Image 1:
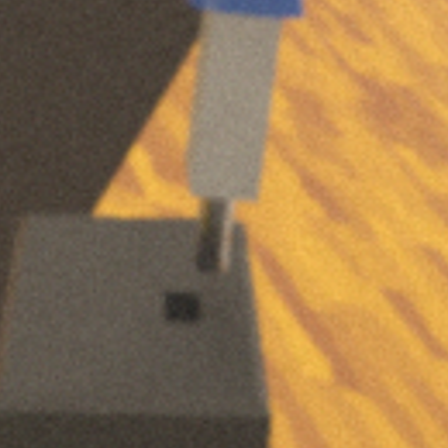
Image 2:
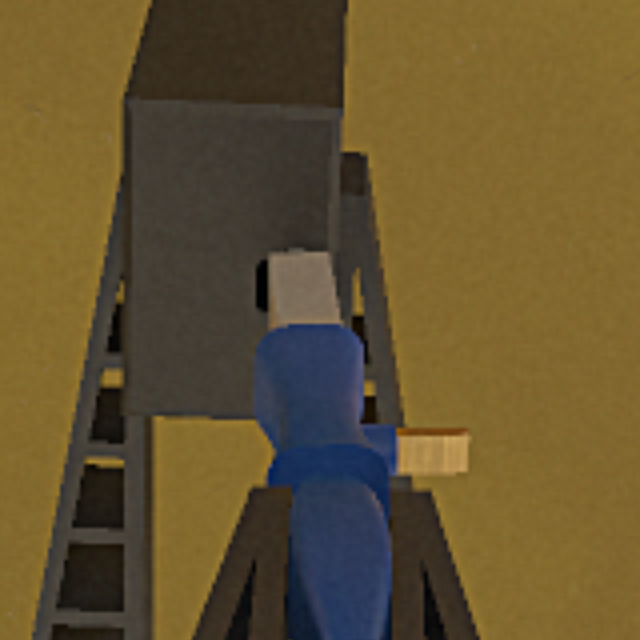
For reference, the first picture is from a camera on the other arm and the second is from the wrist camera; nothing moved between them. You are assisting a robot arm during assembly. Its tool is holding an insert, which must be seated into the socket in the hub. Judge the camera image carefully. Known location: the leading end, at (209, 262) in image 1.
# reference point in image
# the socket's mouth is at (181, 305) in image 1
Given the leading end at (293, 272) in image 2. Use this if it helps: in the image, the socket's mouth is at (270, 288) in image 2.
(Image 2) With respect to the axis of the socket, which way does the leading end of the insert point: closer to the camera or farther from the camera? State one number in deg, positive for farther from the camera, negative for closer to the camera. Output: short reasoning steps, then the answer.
Leading end at (293, 272)
50 mm back along its center line: (329, 521)
If it were straight, that would be at (270, 568)
The difference has a component of 47.8 px closer to the camera
At about 9.86 px/mm, that's 47.8 / 9.86 = 4.8 mm
Its rear end leans asin(4.8 / 50) = 6° that way, so its leading end points farther from the camera
Answer: 6
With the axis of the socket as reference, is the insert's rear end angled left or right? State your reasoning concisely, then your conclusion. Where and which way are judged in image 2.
Leading end at (293, 272)
50 mm back along its center line: (329, 521)
If it were straight, that would be at (270, 568)
The difference has a component of 54.2 px right
At about 11.76 px/mm, that's 54.2 / 11.76 = 4.6 mm
Its rear end leans asin(4.6 / 50) = 5° that way, so its leading end points left
Answer: Right
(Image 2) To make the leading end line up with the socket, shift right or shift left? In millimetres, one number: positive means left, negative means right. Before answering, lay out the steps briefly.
Leading end at (293, 272), socket at (270, 288)
Gap along the axis ≈ 2.8 mm
Pushed straight in, it lands at (294, 260)
Its miss has a component of 21.4 px right
Scale that way ≈ 9.03 px/mm
Offset = 21.4 / 9.03 = 2.4 mm
Answer: 2.4
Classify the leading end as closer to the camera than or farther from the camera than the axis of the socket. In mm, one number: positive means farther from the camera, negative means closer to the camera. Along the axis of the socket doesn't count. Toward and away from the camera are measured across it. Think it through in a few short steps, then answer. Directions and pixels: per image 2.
Image 2: leading end at (293, 272), socket at (270, 288)
Image 1: leading end at (209, 262), socket at (181, 305)
Let g be the gap along the axis, d the offset away from image 2's camera, and s the offset to the right in image 2
s ≈ 2.4 mm
In image 2 it looks -1.9 mm out along the axis: 0.5 g + 0.86 d - 0.01 s = -1.9
In image 1 it looks 4.1 mm out along the axis: 0.9 g - 0.44 d - 0.01 s = 4.1
Solving: g = 2.7 mm, d = -3.8 mm
Answer: -3.8
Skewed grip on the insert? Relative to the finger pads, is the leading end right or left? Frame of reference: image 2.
Left
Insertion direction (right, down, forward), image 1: [-0.02, 0.96, 0.29]
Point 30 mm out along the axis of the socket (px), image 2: (254, 446)
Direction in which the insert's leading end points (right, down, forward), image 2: [-0.09, -0.24, 0.97]
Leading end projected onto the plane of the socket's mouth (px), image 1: (208, 289)
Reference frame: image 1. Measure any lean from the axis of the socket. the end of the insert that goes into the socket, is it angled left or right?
left
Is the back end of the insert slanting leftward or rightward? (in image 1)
It slants rightward.
